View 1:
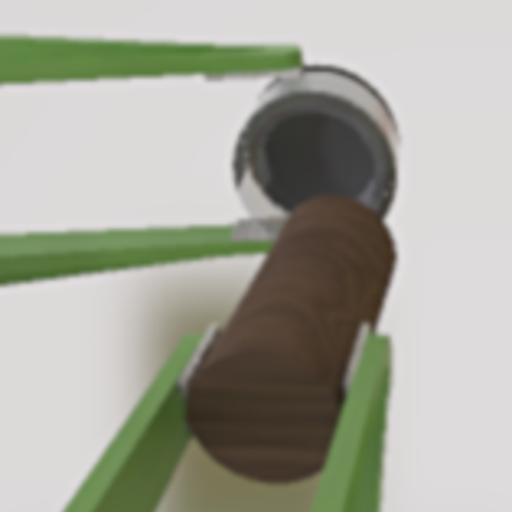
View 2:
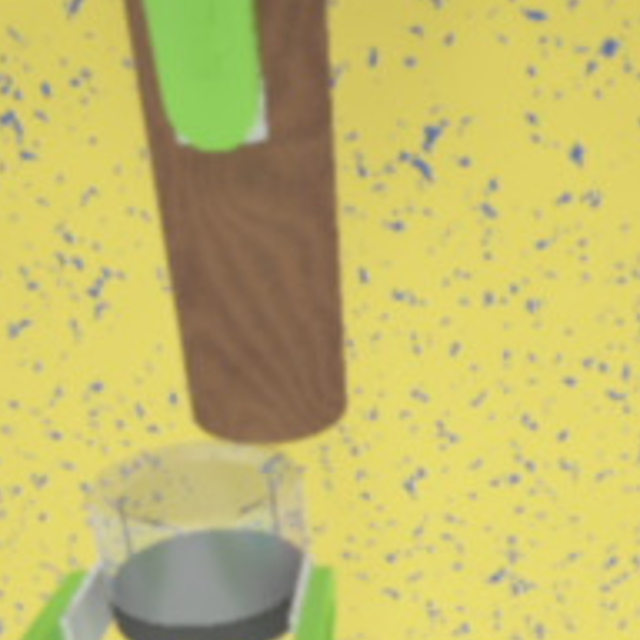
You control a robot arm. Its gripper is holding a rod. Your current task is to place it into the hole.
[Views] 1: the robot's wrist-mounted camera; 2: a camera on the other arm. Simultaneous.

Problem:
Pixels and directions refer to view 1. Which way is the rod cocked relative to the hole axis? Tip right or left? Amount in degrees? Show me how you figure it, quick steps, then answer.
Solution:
Tip at (338, 252)
50 mm back along its center line: (283, 377)
If it were straight, that would be at (318, 369)
The difference has a component of 31.5 px left
At about 6.12 px/mm, that's 31.5 / 6.12 = 5.1 mm
Its tail end leans asin(5.1 / 50) = 6° that way, so its tip points right
=> 6° right
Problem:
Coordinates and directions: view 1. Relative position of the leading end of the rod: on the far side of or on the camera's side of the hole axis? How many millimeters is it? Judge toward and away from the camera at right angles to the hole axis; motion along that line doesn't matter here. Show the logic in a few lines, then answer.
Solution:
View 1: tip at (338, 252), hole at (315, 176)
View 2: tip at (270, 406), hole at (194, 479)
Let g be the gap along the axis, d the offset away from view 1's camera, and s the offset to the right in view 1
s ≈ 8.0 mm
In view 1 it looks 13.3 mm out along the axis: 0.33 g + 0.94 d - 0.05 s = 13.3
In view 2 it looks 9.6 mm out along the axis: 0.92 g - 0.21 d + 0.33 s = 9.6
Solving: g = 10.1 mm, d = 11.0 mm
=> 11.0 mm to the far side
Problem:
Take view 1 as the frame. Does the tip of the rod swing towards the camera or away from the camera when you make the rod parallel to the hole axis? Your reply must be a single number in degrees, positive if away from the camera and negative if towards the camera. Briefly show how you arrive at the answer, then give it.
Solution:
If it were straight, the rod would be seen about 23° from end-on
It's seen about 27° from end-on
Its tail end leans 27 - 23 = 4° away from the camera, so its tip points towards the camera
=> 4
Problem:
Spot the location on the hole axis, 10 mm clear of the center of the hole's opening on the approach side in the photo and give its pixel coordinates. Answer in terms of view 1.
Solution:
(311, 192)
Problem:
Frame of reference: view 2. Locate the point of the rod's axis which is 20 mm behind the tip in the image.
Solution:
(256, 278)
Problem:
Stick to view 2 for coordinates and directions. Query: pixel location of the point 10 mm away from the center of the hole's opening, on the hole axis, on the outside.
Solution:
(183, 419)
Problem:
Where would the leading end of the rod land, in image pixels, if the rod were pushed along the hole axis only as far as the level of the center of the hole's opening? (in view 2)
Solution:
(277, 467)
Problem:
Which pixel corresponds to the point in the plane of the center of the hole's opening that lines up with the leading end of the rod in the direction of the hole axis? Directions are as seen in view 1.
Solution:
(341, 234)
